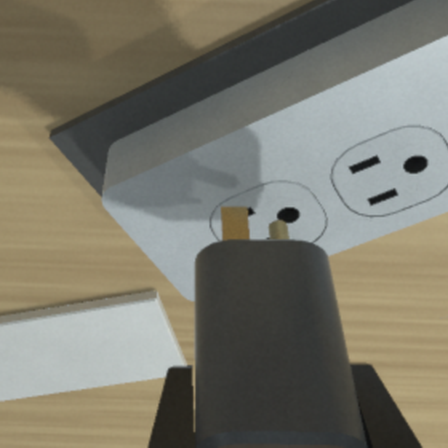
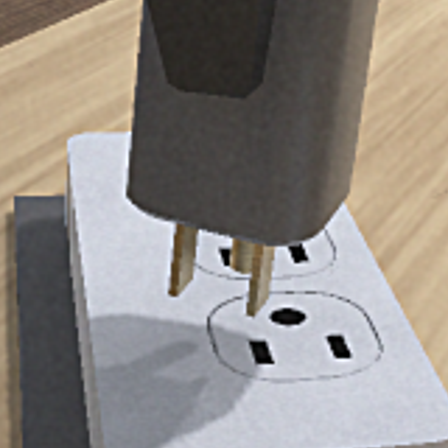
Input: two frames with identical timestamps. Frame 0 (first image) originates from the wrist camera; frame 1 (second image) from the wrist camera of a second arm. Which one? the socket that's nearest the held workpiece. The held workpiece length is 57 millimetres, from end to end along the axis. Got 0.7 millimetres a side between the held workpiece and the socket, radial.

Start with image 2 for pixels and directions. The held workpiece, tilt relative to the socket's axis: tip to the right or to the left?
left
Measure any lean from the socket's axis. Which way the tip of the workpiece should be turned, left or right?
It should be turned to the right.
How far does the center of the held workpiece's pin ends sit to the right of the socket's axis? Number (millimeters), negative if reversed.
-10.7
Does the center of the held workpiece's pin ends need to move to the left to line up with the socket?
no
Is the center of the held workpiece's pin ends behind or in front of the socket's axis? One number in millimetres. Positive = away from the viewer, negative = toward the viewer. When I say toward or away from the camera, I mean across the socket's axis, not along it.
-2.0
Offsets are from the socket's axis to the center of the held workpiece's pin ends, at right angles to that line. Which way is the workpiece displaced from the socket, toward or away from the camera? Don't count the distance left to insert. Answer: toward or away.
toward
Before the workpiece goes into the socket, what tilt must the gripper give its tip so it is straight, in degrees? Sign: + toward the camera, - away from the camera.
+2°
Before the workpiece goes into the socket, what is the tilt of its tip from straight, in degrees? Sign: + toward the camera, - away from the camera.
-2°
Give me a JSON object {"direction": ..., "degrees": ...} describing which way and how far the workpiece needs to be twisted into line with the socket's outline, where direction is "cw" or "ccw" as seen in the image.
{"direction": "ccw", "degrees": 29}
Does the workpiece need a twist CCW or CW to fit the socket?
It needs a 29° twist CCW.
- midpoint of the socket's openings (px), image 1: (268, 223)
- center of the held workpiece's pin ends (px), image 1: (253, 225)
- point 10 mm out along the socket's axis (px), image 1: (272, 252)
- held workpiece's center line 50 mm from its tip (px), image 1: (273, 436)
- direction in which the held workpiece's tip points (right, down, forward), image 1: [0.02, -0.61, 0.79]
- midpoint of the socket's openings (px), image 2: (294, 333)
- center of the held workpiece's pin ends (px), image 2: (230, 284)
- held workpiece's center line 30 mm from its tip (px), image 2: (251, 113)
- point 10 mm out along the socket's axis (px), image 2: (297, 279)
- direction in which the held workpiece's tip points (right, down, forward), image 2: [-0.18, 0.92, 0.36]
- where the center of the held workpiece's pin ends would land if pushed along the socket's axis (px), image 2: (228, 338)
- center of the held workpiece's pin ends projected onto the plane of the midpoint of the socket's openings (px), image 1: (250, 197)
